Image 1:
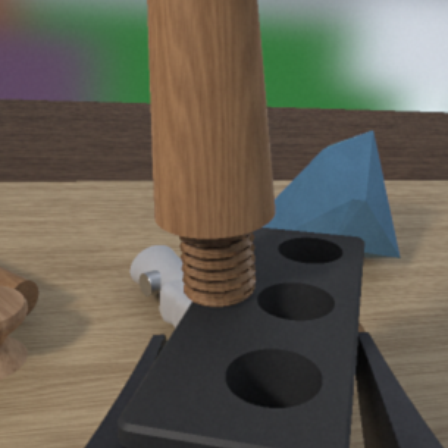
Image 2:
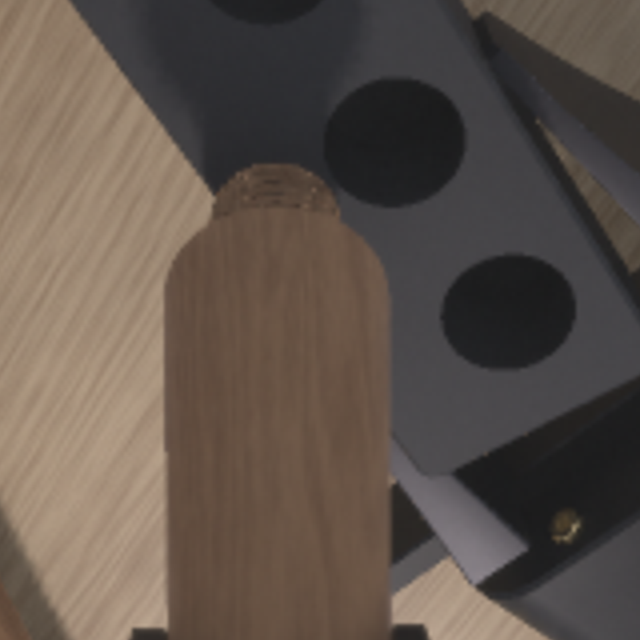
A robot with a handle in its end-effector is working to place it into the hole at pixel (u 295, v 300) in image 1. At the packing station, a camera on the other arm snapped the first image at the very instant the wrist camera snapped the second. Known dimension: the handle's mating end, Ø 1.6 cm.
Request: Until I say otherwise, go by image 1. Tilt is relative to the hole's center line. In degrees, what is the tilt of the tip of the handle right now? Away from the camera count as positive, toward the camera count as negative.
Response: +3.0°
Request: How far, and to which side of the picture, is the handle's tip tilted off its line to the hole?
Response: 3.1° to the right
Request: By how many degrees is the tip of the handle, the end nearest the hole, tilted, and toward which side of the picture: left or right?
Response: 3.1° to the right
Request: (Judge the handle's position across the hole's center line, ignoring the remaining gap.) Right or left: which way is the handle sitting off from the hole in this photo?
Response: left
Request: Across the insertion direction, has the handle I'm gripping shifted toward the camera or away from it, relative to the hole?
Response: It has shifted away from the camera.
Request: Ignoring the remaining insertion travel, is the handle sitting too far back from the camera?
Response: Yes.
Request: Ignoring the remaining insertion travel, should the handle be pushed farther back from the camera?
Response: No.
